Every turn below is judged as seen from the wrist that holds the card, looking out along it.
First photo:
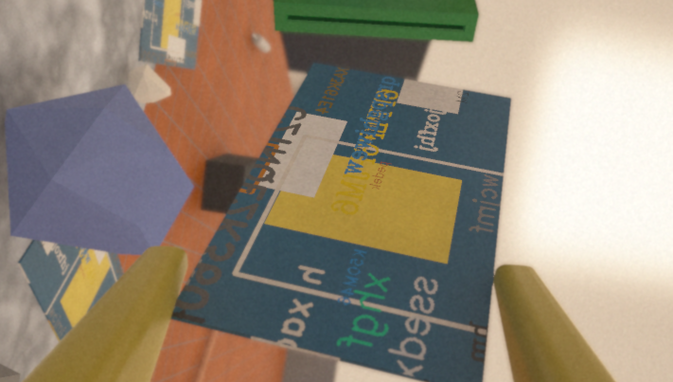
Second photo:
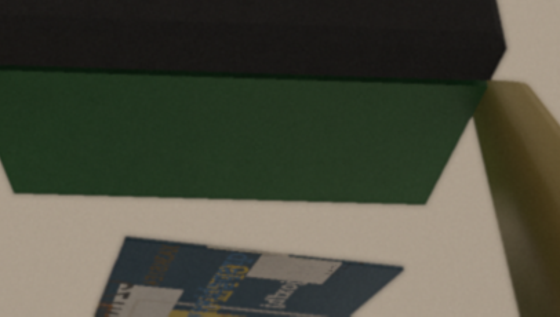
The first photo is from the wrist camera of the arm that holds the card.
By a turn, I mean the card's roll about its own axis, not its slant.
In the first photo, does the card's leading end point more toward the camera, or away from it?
Away
